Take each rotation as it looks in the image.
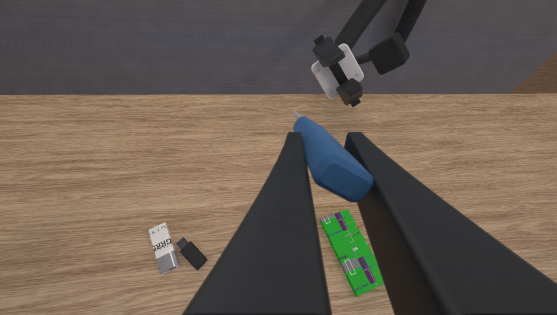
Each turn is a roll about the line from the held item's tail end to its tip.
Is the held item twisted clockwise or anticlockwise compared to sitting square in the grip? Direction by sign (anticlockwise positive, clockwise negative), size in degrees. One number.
-30
